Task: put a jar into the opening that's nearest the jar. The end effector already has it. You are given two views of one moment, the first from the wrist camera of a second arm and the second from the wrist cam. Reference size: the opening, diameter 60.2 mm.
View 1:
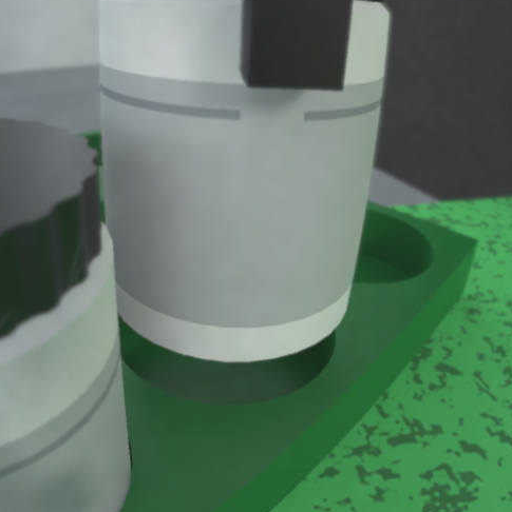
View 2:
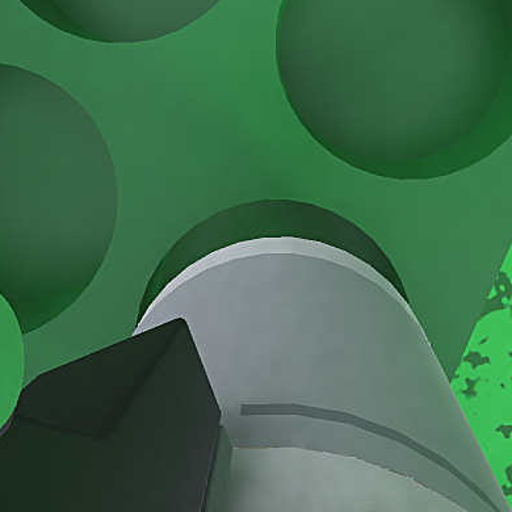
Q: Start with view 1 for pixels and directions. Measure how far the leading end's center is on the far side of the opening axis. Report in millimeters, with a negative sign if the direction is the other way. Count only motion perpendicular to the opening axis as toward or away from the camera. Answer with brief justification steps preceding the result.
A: View 1: leading end at (229, 289), opening at (224, 324)
View 2: leading end at (279, 391), opening at (275, 340)
Let g be the gap along the axis, d the offset away from view 1's camera, and s the offset to the right in view 1
s ≈ 0.5 mm
In view 1 it looks 9.0 mm out along the axis: 0.79 g + 0.61 d = 9.0
In view 2 it looks 8.3 mm out along the axis: 0.45 g - 0.85 d - 0.28 s = 8.3
Solving: g = 13.5 mm, d = -2.8 mm
Final answer: -2.8

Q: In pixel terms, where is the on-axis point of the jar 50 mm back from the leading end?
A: (240, 90)

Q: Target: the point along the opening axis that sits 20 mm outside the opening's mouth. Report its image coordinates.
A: (229, 260)

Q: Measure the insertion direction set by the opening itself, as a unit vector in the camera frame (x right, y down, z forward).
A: [-0.02, 0.92, 0.39]

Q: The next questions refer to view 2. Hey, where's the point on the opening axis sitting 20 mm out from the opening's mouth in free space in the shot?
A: (271, 399)

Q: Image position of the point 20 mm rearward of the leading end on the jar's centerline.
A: (276, 472)

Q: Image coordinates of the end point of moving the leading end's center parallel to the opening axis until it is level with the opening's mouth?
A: (280, 353)

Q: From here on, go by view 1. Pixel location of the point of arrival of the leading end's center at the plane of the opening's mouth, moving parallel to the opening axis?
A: (226, 330)

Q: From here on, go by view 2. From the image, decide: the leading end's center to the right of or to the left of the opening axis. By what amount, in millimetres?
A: Right, 1.4 mm
